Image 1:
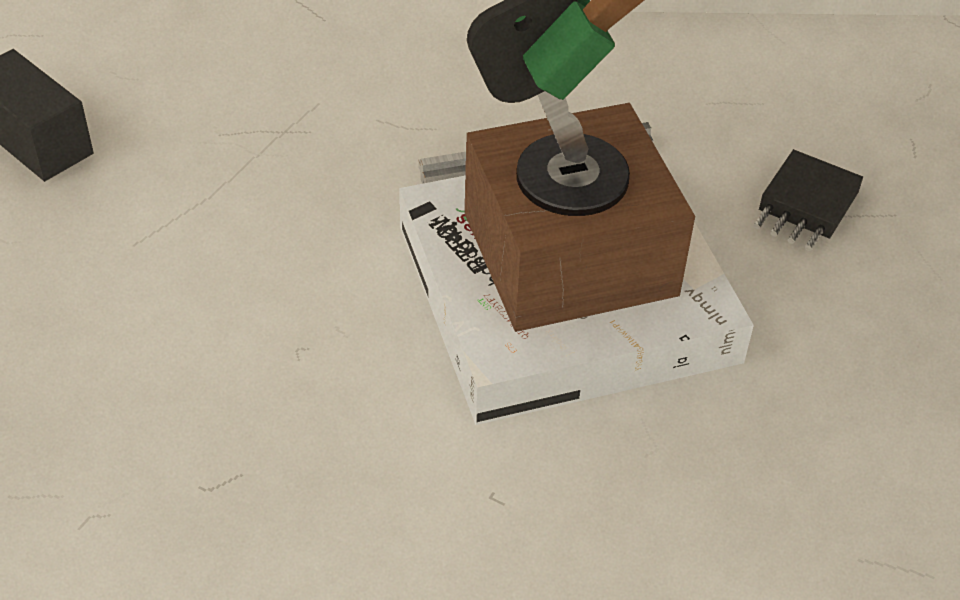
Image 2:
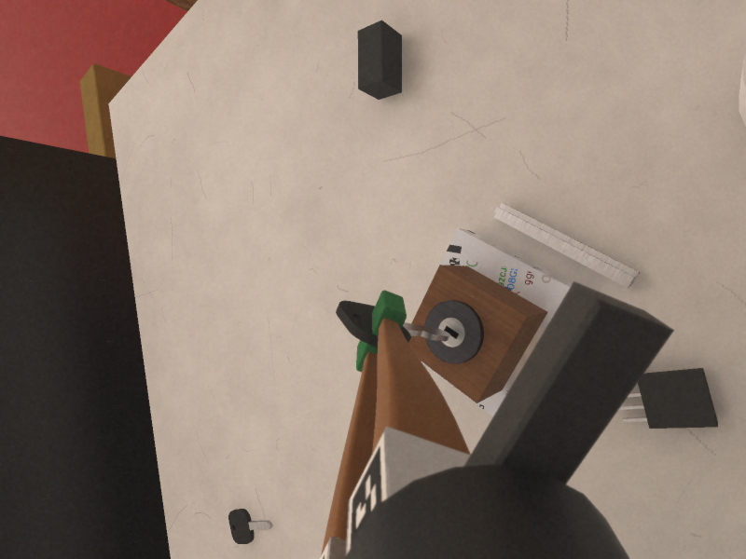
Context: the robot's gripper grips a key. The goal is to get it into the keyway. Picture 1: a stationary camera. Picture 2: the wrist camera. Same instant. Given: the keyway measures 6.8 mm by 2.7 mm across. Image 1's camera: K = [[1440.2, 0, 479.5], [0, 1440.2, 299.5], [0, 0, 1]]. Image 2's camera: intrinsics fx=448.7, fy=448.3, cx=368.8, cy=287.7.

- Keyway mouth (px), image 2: (451, 332)
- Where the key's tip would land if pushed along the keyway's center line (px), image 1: (578, 170)
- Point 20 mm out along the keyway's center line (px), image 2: (427, 337)
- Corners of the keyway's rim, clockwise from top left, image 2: (446, 325), (459, 333), (456, 339), (443, 330)

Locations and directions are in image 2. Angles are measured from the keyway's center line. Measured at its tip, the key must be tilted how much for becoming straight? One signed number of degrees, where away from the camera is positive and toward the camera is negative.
+15°

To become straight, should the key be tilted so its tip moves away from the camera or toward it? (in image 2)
It should be tilted so its tip moves away from the camera.
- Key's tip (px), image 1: (579, 158)
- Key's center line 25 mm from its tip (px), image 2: (401, 328)
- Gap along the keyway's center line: 3.9 mm
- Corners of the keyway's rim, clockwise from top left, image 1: (558, 167), (584, 162), (588, 170), (562, 175)

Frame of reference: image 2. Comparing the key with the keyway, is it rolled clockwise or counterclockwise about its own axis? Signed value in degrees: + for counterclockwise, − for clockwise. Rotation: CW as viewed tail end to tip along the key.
0
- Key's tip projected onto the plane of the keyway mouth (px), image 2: (452, 335)
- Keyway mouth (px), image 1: (573, 169)
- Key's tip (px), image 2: (447, 336)
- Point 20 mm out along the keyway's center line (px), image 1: (579, 104)

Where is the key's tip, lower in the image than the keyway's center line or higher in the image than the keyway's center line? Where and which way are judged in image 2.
Lower

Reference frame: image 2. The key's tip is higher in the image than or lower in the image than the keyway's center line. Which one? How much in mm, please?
1.3 mm lower

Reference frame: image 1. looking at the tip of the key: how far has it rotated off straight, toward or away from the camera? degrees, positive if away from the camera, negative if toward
+8°

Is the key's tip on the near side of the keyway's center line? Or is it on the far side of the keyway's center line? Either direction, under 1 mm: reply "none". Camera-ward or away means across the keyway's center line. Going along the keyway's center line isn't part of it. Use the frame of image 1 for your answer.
none
